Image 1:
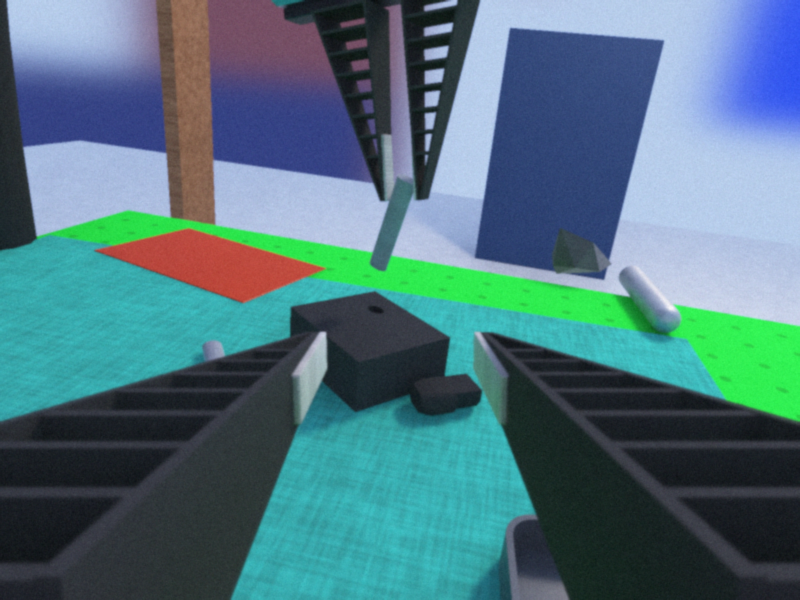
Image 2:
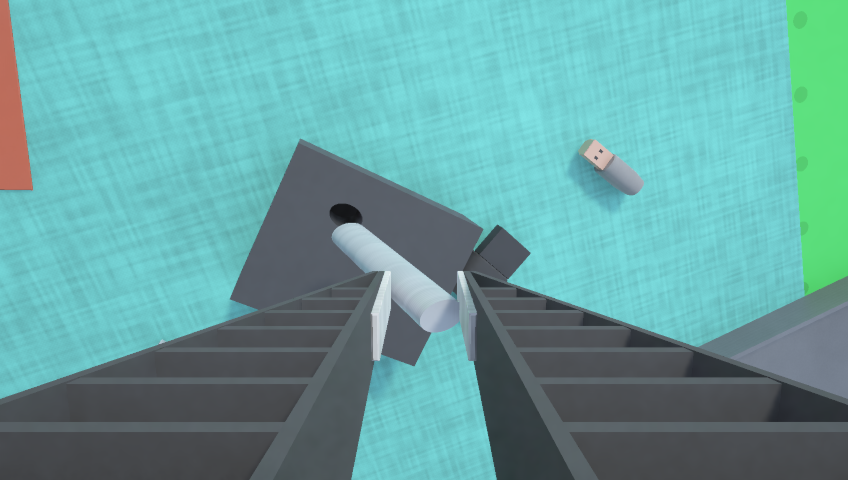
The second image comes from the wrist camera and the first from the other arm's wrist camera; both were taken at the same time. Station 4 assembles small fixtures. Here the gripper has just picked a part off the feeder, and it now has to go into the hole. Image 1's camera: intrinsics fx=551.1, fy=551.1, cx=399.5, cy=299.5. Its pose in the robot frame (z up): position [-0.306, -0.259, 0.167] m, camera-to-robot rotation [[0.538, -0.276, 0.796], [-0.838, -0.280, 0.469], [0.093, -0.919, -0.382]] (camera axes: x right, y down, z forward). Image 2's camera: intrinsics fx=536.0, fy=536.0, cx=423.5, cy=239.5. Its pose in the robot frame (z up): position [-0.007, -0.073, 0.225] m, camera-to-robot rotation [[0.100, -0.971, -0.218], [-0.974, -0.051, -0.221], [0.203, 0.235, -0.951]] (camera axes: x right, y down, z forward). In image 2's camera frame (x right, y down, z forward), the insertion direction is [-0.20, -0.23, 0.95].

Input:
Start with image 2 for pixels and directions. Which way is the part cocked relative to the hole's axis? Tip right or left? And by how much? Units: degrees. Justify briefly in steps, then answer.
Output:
Tip at (349, 235)
50 mm back along its center line: (424, 300)
If it were straight, that would be at (364, 284)
The difference has a component of 61.4 px right
At about 4.26 px/mm, that's 61.4 / 4.26 = 14.4 mm
Its back end leans asin(14.4 / 50) = 17° that way, so its tip points left
Final answer: 17° left
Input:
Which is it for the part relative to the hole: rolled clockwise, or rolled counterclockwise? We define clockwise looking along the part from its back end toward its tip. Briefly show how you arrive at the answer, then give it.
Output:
Across its tip, its midline runs from (349, 246) to (349, 223)
Matched to the hole, that would run from (344, 246) to (354, 223)
So it's rolled about 26° counterclockwise
Final answer: Counterclockwise
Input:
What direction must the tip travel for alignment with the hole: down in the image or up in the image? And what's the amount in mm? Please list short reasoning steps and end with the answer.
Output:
Tip at (349, 235), hole at (346, 216)
Gap along the axis ≈ 28.5 mm
Pushed straight in, it lands at (343, 217)
Its miss has a component of 1.0 px down in the image
Scale that way ≈ 2.68 px/mm
Offset = 1.0 / 2.68 = 0.4 mm
Final answer: 0.4 mm up
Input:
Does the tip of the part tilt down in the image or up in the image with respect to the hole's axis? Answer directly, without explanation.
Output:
Up
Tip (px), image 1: (377, 266)
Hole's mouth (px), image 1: (375, 309)
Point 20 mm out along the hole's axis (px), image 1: (378, 279)
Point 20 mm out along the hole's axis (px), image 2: (350, 228)
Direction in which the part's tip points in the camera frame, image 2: [-0.48, -0.32, 0.82]
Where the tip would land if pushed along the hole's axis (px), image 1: (374, 309)
